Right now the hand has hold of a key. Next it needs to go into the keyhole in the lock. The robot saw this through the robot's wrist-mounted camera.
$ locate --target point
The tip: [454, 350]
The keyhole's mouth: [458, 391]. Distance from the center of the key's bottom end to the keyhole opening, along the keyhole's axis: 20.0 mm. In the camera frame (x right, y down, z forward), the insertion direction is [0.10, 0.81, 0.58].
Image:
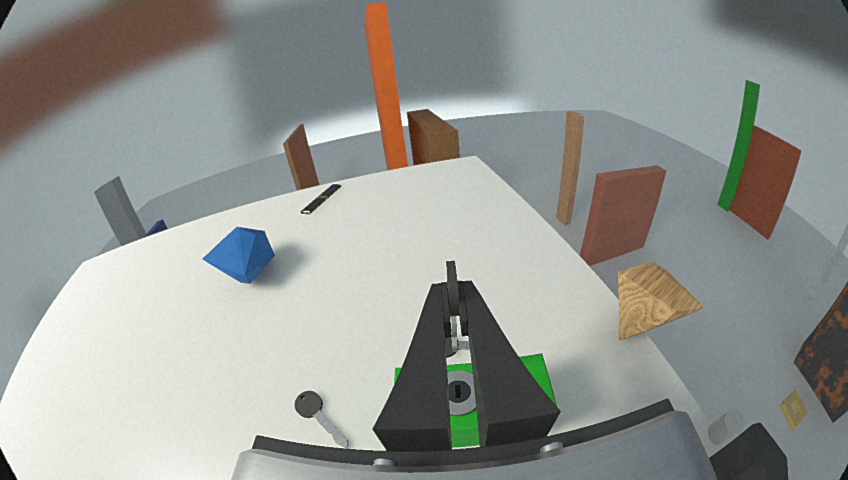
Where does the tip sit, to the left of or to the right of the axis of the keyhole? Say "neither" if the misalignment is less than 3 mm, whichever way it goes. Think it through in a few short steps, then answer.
Tip at [454, 350], keyhole at [458, 391]
Gap along the axis ≈ 20.0 mm
Pushed straight in, it lands at [456, 370]
Its miss has a component of 0.8 px to the left
Scale that way ≈ 1.98 px/mm
Offset = 0.8 / 1.98 = 0.4 mm
Answer: neither
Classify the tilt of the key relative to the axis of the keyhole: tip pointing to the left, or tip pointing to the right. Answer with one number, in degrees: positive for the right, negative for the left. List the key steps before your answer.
Tip at [454, 350]
50 mm back along its center line: [451, 272]
If it were straight, that would be at [449, 271]
The difference has a component of 2.6 px to the right
At about 2.89 px/mm, that's 2.6 / 2.89 = 0.9 mm
Its upper end leans asin(0.9 / 50) = 1° that way, so its tip points to the left
Answer: -1
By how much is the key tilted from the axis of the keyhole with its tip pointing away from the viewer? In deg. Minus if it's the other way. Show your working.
If it were straight, the key would be seen about 33° from end-on
It's seen about 32° from end-on
Its upper end leans 33 - 32 = 1° toward the viewer, so its tip points away from the viewer
Answer: 1
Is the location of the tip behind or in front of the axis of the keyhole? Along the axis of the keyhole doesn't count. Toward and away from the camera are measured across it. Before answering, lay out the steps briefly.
Tip at [454, 350], keyhole at [458, 391]
Gap along the axis ≈ 20.0 mm
Pushed straight in, it lands at [456, 370]
Its miss has a component of 21.0 px away from the viewer
Scale that way ≈ 1.7 px/mm
Offset = 21.0 / 1.7 = 12.4 mm
Answer: Behind
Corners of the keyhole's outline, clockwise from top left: [454, 385], [460, 384], [461, 397], [455, 398]
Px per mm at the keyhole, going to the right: 2.0
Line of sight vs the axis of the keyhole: 25°
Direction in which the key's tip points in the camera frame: [0.08, 0.81, 0.59]
